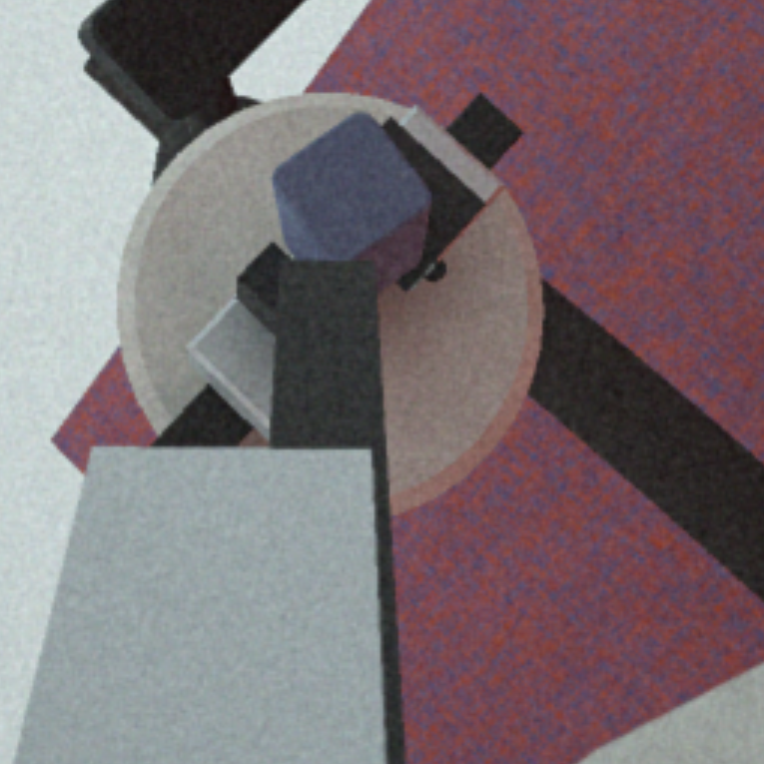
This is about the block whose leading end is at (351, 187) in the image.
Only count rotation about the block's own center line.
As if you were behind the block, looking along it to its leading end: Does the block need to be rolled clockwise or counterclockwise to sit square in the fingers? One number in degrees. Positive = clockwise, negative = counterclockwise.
11
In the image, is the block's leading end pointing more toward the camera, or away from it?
toward
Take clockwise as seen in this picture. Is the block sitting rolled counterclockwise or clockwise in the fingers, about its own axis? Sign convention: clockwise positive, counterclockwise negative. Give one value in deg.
11
